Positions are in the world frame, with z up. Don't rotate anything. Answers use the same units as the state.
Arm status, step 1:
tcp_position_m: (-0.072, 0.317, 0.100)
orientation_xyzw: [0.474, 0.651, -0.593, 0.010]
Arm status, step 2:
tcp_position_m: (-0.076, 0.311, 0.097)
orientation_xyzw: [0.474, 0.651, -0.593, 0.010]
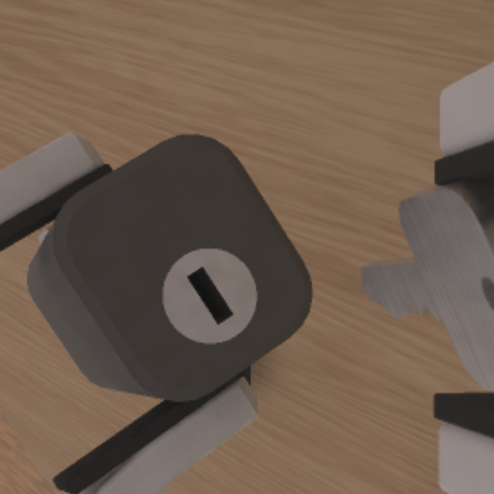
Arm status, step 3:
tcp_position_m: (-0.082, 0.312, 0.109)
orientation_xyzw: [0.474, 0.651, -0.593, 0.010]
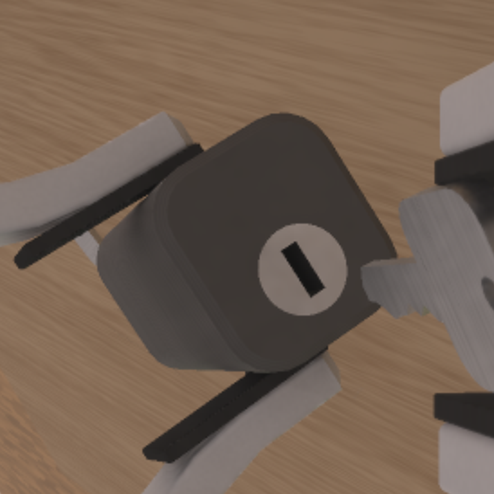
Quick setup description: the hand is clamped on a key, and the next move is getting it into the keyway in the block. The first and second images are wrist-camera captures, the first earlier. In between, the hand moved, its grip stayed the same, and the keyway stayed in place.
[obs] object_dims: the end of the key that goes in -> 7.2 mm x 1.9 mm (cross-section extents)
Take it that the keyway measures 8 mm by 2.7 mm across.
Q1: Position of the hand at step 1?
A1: (-0.072, 0.317, 0.100)
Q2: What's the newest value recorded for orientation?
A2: [0.474, 0.651, -0.593, 0.010]
